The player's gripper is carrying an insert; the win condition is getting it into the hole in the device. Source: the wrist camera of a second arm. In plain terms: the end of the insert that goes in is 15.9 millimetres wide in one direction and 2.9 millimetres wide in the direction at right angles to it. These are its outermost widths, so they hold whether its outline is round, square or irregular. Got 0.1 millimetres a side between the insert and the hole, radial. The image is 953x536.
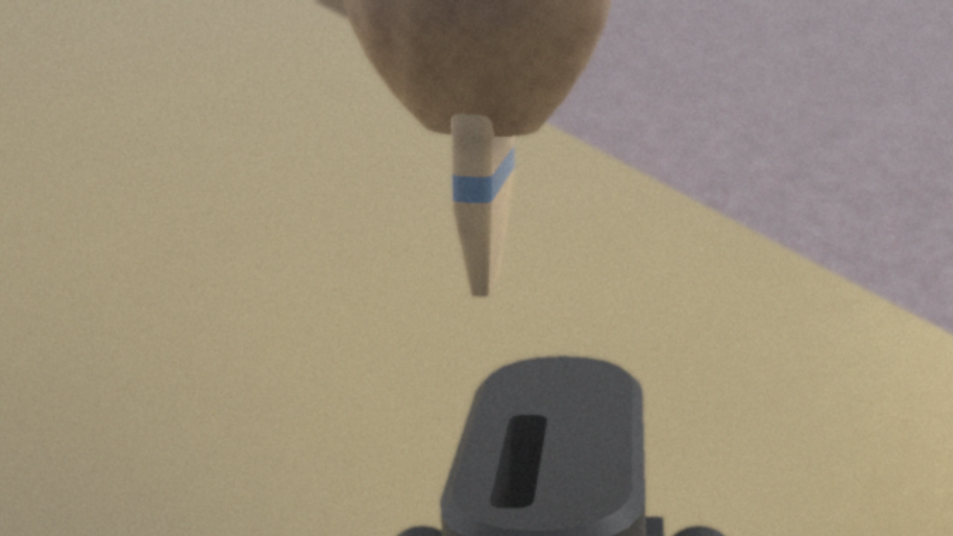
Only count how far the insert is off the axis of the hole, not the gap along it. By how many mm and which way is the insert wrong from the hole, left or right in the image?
2 mm left

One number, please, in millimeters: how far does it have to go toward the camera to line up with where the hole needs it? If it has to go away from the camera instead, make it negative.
+10 mm

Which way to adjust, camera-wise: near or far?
Near.

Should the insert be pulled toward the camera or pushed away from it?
pulled

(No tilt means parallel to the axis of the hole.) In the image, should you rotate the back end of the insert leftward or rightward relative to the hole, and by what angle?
Leftward, 3°

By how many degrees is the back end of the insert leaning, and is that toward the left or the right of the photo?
3°, toward the right.

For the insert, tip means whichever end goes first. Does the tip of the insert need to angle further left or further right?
Further right

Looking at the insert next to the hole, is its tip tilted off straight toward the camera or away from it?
Its tip is tilted off toward the camera.
